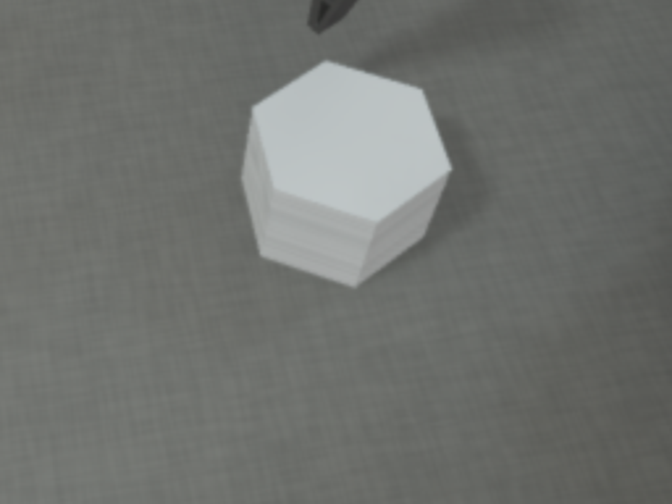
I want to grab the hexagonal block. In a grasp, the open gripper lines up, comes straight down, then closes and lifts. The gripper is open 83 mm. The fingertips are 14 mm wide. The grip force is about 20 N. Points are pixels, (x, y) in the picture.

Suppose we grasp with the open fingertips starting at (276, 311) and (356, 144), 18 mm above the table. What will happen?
A finger hits the hexagonal block on the way in.
